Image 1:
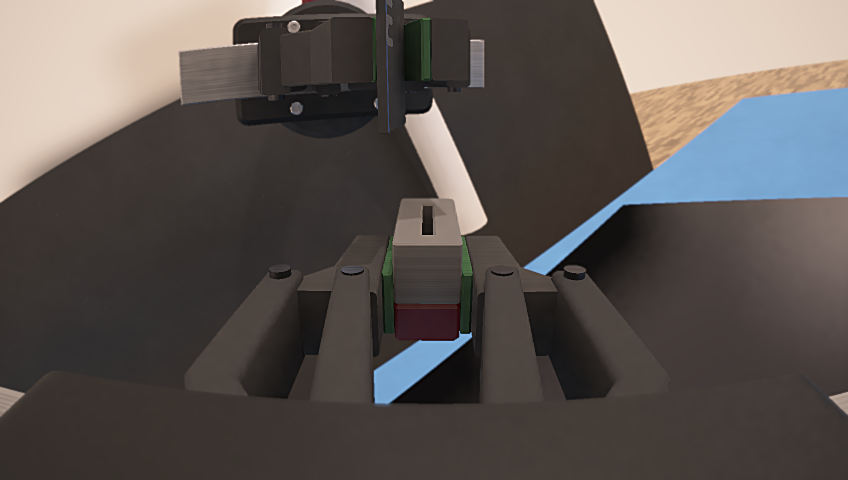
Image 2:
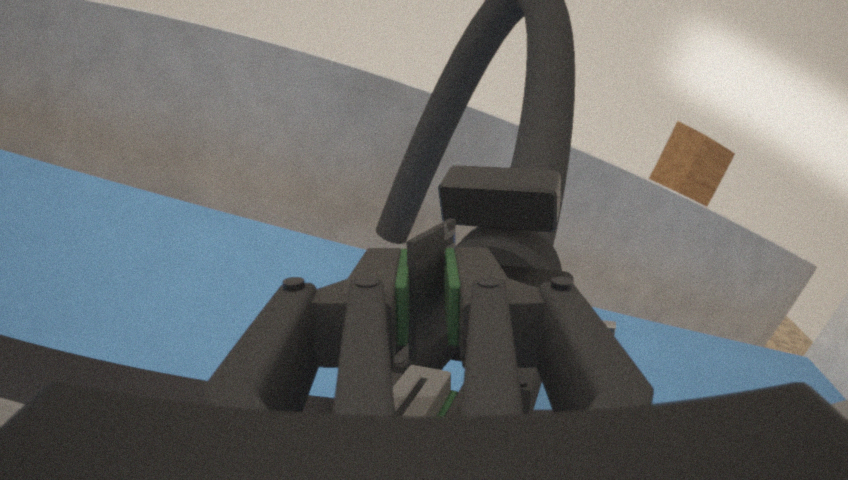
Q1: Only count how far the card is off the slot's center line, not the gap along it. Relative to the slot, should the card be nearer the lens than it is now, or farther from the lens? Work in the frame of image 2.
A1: Farther

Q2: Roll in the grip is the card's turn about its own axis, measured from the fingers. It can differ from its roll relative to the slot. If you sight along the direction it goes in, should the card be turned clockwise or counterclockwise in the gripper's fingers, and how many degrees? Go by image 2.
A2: Counterclockwise, 26.4 degrees

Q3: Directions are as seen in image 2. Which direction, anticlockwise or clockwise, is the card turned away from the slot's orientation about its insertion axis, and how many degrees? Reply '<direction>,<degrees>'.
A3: clockwise,6.3

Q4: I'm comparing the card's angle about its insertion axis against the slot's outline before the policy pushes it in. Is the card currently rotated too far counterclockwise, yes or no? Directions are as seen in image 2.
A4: No.

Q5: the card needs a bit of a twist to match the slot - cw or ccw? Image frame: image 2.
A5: ccw

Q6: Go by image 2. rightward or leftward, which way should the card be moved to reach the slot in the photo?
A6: leftward
